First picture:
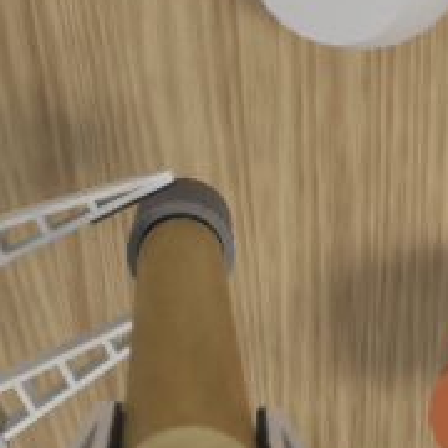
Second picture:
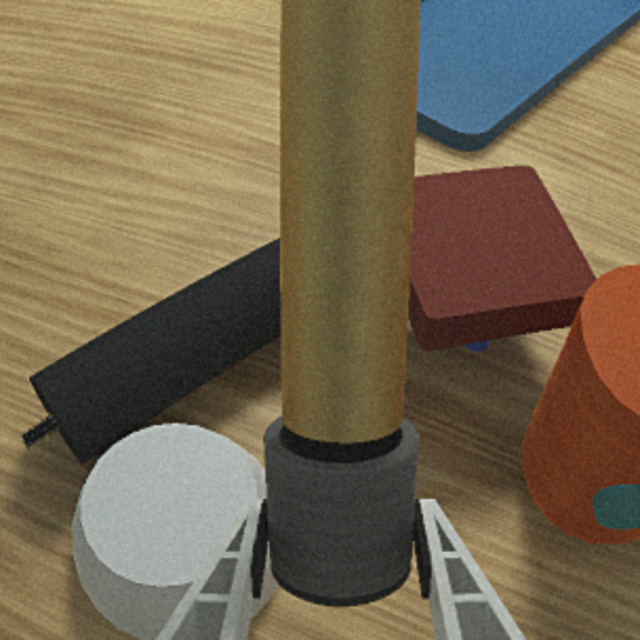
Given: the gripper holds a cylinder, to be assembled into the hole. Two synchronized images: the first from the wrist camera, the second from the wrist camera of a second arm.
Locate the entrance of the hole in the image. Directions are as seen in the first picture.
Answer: (180, 254)
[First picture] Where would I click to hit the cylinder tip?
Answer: (180, 258)
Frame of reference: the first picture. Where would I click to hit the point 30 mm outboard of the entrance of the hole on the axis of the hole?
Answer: (176, 295)
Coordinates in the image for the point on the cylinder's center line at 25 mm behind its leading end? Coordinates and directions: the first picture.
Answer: (182, 293)
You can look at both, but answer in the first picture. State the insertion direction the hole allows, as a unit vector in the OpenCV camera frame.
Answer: [0.01, -0.43, 0.90]
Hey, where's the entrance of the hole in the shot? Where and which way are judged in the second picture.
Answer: (341, 433)
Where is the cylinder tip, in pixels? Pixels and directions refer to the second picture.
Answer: (342, 416)
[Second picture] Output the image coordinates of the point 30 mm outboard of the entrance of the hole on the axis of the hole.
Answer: (341, 259)
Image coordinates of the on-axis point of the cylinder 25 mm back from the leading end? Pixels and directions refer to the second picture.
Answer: (345, 270)
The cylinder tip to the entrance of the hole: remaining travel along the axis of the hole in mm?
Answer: 3.1 mm
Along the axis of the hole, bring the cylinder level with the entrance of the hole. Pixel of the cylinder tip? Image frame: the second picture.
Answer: (342, 433)
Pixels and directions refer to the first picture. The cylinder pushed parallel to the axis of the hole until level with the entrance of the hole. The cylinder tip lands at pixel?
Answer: (181, 255)
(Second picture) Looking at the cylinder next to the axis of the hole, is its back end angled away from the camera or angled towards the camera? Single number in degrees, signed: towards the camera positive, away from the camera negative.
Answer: -2
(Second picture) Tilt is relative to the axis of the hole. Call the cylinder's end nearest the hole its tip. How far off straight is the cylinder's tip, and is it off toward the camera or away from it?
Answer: 2°, toward the camera
